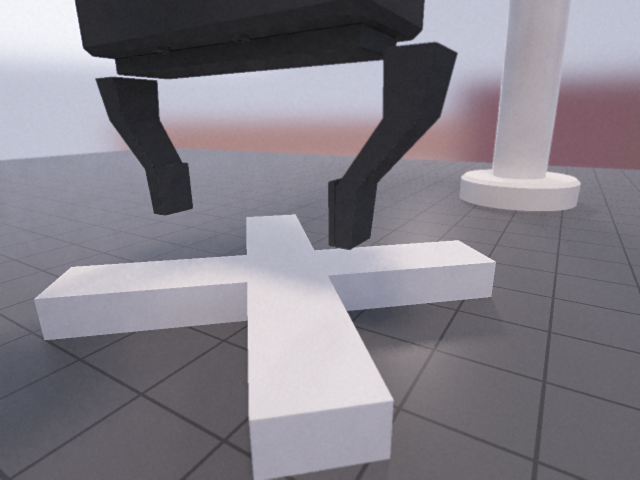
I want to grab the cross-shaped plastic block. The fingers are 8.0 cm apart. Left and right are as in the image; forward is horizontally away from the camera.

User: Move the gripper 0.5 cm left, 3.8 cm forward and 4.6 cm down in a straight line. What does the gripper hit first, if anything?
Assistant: The cross-shaped plastic block
